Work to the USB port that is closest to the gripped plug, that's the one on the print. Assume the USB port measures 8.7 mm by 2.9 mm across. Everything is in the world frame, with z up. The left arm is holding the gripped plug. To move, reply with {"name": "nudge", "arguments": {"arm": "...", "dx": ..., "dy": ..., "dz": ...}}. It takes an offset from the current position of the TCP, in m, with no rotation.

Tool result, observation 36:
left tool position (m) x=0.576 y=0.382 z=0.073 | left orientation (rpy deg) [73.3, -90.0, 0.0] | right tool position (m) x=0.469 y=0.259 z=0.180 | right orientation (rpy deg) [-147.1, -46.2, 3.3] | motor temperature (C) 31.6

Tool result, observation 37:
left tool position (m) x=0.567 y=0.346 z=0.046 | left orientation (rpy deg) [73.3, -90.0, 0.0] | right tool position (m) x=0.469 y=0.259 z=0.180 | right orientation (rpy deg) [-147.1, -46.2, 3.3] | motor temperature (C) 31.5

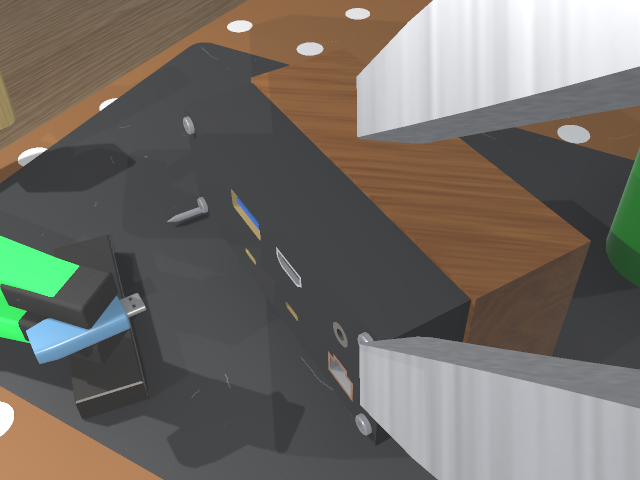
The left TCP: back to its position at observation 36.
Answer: {"name": "nudge", "arguments": {"arm": "left", "dx": 0.009, "dy": 0.036, "dz": 0.027}}
